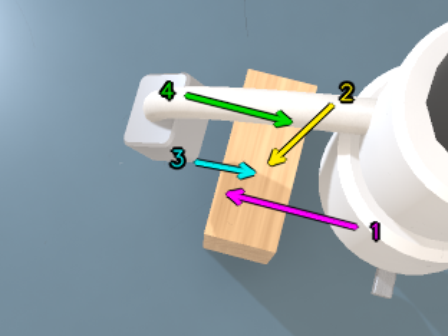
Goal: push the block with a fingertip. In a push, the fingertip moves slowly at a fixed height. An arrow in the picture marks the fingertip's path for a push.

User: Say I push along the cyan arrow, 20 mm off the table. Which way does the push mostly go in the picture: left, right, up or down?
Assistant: right

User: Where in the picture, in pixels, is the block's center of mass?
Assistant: [257, 170]

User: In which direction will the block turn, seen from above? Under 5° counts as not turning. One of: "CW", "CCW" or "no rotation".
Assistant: no rotation
